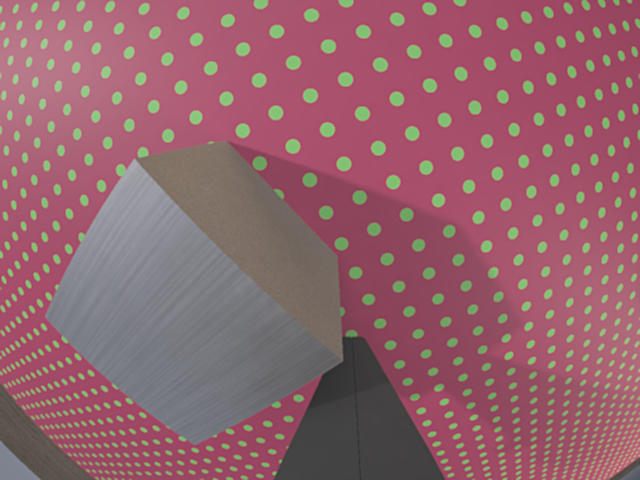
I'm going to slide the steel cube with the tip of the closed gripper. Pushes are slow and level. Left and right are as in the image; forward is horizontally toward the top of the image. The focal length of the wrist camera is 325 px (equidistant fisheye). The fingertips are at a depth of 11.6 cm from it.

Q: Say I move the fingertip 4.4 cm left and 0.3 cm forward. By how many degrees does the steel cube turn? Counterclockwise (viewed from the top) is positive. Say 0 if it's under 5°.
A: -24

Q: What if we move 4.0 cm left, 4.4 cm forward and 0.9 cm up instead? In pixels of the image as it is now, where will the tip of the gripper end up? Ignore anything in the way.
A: (223, 236)

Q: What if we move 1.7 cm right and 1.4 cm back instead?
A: (390, 367)
